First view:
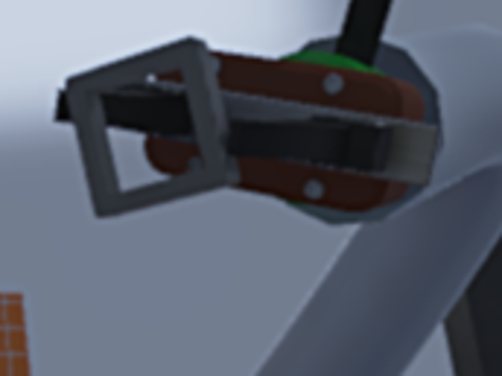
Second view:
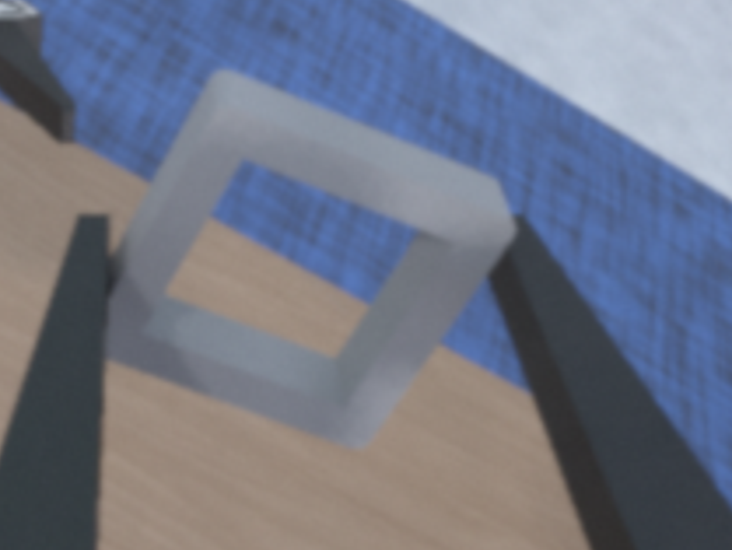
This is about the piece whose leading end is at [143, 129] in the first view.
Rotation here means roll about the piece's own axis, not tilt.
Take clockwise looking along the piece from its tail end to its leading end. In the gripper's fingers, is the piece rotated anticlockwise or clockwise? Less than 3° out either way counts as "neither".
clockwise
